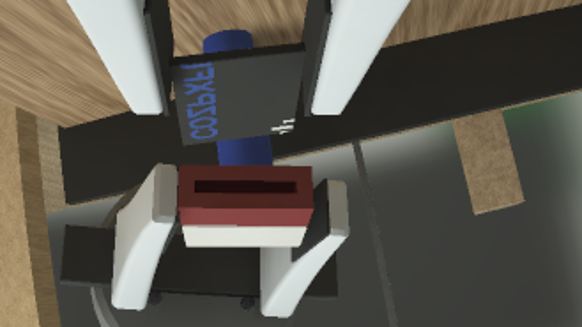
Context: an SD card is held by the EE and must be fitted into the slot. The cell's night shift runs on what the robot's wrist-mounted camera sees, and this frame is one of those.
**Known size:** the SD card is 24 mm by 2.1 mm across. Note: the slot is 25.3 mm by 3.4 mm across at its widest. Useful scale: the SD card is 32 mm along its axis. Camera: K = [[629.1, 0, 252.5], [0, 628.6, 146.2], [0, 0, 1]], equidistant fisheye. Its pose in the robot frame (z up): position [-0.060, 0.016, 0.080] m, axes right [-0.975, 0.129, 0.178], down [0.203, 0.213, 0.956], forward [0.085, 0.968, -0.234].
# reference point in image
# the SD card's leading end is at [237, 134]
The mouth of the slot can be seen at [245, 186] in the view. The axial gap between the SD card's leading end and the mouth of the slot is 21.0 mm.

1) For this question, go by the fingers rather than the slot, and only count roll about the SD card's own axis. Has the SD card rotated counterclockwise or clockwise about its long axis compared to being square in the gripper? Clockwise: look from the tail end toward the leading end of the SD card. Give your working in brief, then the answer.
Across its leading end, its midline runs from [182, 141] to [291, 128]
Square in the fingers, that would run from [182, 134] to [292, 135]
So it's rolled about 8° counterclockwise
So: Counterclockwise

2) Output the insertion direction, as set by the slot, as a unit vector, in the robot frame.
[0.20, 0.96, 0.19]

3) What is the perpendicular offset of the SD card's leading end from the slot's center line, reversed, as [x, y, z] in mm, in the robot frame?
[-1.7, -0.5, 4.2]

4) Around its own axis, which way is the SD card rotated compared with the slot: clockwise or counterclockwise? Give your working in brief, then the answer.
Across its leading end, its midline runs from [182, 141] to [291, 128]
Matched to the slot, that would run from [182, 134] to [292, 135]
So it's rolled about 8° counterclockwise
So: Counterclockwise

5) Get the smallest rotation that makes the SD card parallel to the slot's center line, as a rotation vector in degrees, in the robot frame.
[0, 0, 0]

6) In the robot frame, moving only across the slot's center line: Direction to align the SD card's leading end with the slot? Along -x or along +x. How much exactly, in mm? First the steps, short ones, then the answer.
Move right ≈ 2.5 mm, along [-0.96, 0.15, 0.21]
Move farther from the camera ≈ -3.8 mm, along [-0.18, 0.22, -0.96]
x: 2.5 × -0.96 + -3.8 × -0.18 = -1.7 mm
So: -x, 1.7 mm

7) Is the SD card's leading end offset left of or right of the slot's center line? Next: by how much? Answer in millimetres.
Left, 2.5 mm

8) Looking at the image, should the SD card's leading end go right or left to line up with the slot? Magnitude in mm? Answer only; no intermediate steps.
Right, 2.5 mm

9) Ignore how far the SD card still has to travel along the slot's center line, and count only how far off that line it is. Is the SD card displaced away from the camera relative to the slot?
Yes

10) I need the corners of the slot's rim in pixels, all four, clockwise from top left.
[194, 179], [296, 180], [296, 193], [194, 192]

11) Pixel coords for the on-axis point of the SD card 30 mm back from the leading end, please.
[237, 59]

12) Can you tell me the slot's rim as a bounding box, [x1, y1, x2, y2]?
[194, 179, 296, 193]

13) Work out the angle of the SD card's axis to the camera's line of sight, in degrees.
26°

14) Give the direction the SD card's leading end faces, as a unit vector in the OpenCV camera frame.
[-0.02, 0.42, 0.91]

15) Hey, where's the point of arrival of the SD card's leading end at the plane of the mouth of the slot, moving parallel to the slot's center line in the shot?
[236, 172]

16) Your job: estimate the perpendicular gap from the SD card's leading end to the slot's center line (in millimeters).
4.5 mm
